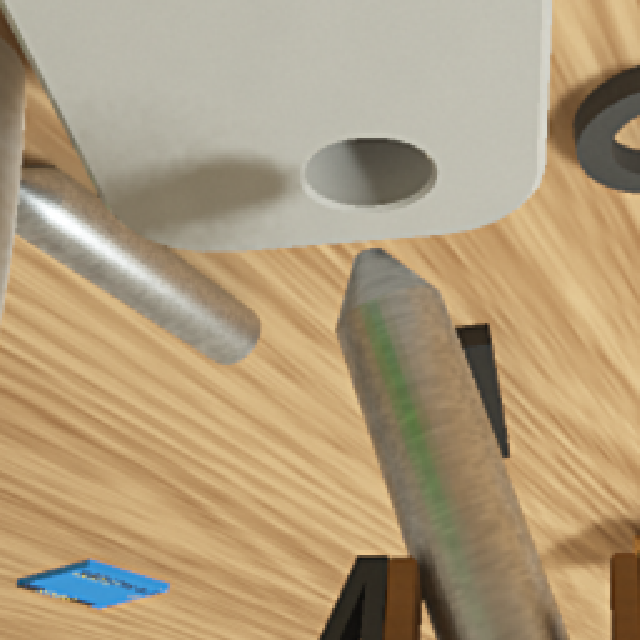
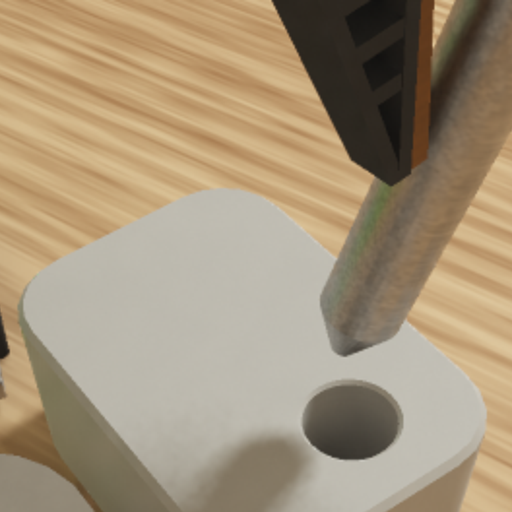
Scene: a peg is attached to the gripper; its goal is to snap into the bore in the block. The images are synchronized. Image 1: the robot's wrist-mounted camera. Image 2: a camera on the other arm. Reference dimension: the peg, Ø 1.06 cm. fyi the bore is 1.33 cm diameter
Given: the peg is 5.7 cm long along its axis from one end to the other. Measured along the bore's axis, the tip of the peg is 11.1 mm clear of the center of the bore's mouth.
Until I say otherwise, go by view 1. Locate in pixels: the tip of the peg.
[368, 254]
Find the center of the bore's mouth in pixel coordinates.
[369, 176]
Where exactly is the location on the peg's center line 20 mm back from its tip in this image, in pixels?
[436, 447]
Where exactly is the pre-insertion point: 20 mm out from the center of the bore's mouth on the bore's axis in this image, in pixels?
[375, 351]
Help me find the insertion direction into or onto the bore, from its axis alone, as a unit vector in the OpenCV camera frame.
[-0.10, -0.82, 0.56]
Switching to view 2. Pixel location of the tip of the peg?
[341, 348]
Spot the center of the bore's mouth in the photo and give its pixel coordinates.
[350, 419]
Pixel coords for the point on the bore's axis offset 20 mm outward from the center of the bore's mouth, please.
[364, 311]
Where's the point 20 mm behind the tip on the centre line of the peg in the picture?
[406, 220]
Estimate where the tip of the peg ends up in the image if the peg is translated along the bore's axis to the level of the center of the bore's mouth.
[335, 405]
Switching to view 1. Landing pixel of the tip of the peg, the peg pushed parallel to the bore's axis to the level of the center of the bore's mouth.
[365, 159]
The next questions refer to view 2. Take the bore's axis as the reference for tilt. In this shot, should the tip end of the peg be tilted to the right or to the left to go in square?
It should be tilted to the right.
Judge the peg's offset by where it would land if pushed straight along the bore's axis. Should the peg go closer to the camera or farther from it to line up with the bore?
Closer
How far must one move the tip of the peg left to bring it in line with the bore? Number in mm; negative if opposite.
-2
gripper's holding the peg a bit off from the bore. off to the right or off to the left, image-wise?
to the left
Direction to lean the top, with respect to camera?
Toward the camera.
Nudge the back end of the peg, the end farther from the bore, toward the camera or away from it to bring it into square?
Toward the camera
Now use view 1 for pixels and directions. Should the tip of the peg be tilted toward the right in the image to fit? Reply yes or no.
yes
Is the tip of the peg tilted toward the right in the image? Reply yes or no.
no
